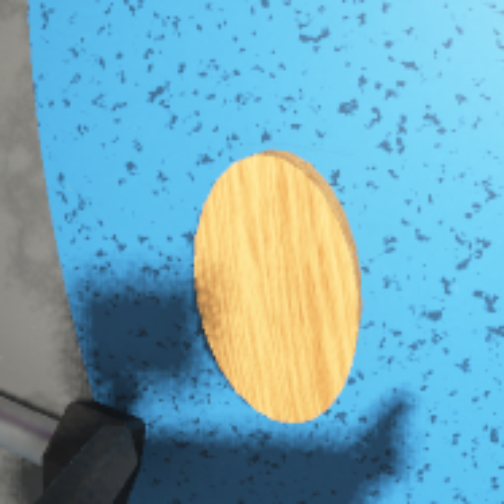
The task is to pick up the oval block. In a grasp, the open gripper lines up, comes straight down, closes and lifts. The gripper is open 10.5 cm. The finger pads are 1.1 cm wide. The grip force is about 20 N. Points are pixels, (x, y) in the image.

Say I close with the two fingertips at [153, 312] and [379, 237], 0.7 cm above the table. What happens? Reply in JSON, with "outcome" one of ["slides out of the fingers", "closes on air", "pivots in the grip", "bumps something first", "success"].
{"outcome": "success"}
